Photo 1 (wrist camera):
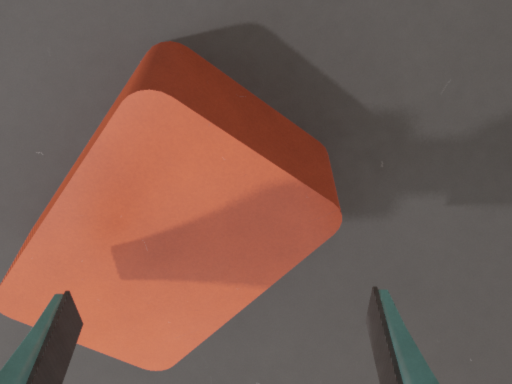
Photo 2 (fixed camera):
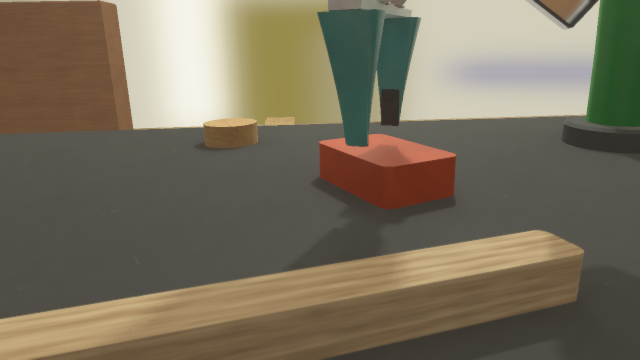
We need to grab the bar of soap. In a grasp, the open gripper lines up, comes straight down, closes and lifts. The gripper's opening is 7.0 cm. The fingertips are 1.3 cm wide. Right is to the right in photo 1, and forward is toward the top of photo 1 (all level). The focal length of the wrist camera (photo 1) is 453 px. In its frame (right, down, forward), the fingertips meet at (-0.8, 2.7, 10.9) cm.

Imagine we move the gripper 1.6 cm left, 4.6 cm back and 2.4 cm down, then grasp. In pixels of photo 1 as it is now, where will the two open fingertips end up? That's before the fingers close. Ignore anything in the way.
(86, 333) and (289, 330)

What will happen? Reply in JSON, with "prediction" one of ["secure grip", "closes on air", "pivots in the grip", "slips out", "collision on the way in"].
{"prediction": "slips out"}

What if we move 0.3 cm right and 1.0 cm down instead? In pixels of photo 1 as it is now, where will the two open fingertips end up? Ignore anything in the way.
(99, 276) and (371, 272)

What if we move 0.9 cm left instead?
(41, 306) and (332, 302)
